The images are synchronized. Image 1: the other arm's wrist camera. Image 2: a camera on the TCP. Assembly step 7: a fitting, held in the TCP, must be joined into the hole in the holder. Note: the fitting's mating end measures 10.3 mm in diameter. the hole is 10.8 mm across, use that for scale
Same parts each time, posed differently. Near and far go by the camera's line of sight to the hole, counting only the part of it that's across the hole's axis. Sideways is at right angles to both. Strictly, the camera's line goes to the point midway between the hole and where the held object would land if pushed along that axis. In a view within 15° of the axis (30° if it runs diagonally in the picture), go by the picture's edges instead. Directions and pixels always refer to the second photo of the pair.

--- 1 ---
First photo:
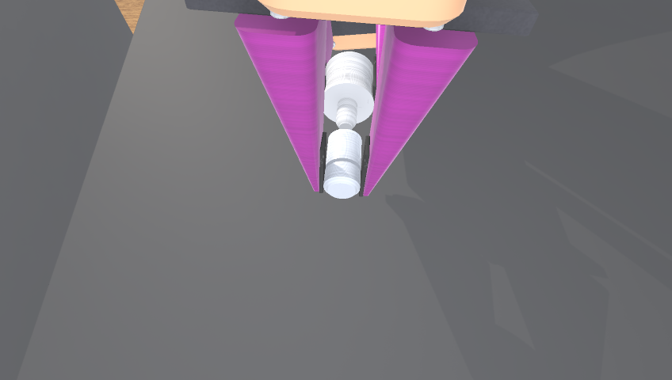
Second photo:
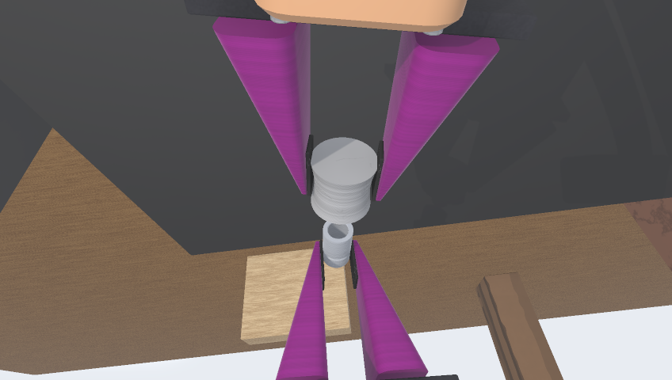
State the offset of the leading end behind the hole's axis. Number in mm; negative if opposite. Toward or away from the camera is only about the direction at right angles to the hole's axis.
-0.1
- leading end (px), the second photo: [338, 220]
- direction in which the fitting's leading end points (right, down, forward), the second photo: [-0.05, 0.65, 0.75]

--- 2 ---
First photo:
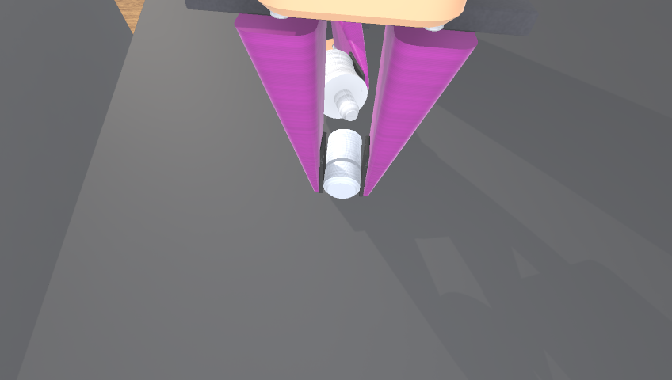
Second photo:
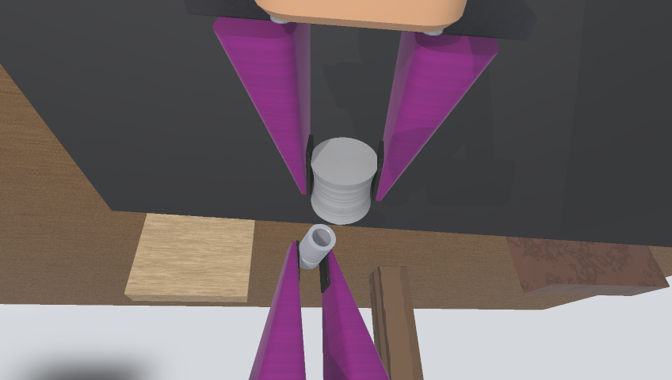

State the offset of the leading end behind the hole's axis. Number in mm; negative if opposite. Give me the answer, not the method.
2.3
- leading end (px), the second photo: [339, 220]
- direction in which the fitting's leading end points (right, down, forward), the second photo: [-0.04, 0.65, 0.76]

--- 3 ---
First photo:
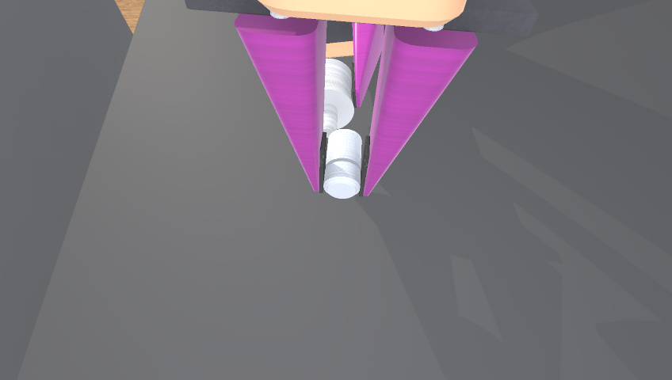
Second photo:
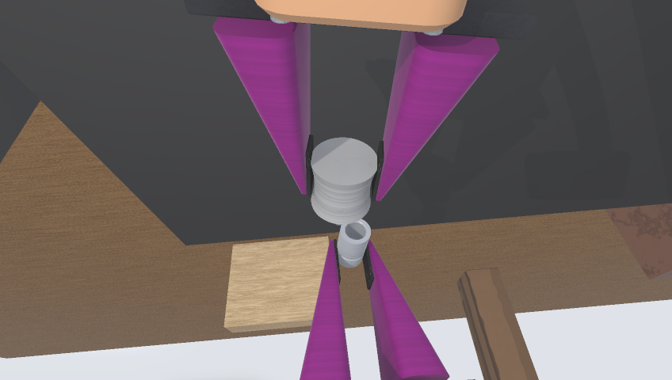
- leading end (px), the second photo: [339, 220]
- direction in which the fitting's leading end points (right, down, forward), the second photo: [-0.04, 0.65, 0.76]

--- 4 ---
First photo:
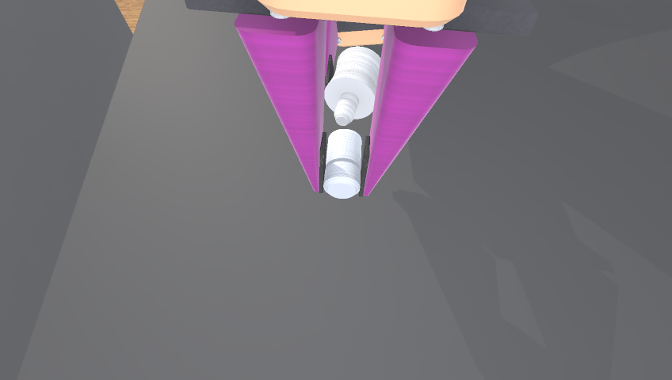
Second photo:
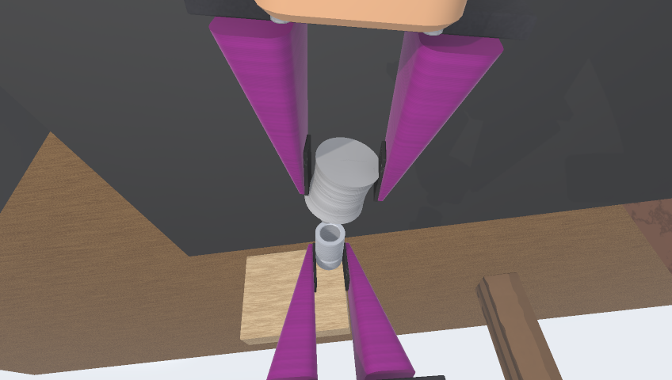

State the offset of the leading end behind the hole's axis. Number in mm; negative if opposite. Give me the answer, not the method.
-0.1
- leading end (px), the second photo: [326, 218]
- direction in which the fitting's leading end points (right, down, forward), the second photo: [-0.24, 0.62, 0.75]
